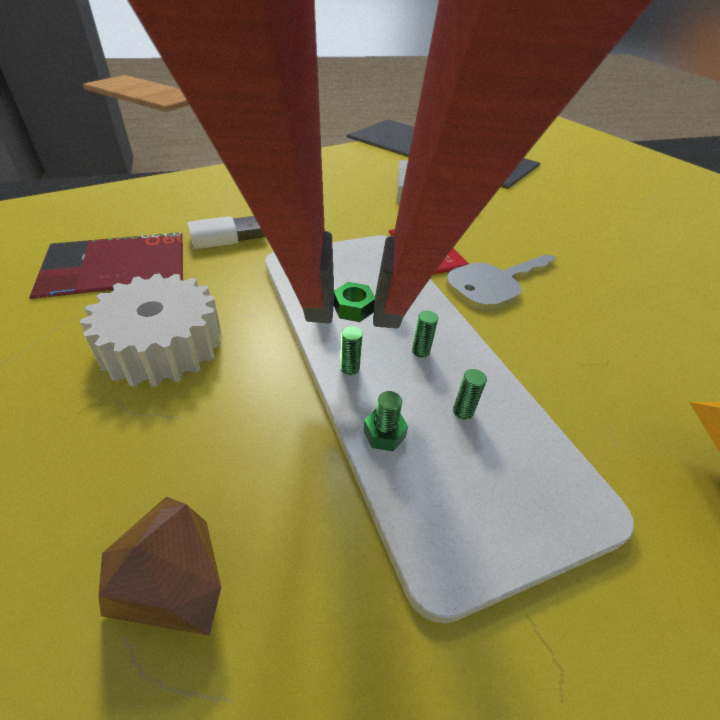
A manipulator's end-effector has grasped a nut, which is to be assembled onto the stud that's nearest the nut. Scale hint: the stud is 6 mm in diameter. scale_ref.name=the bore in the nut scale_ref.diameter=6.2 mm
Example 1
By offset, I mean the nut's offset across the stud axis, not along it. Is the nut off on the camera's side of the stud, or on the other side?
the other side
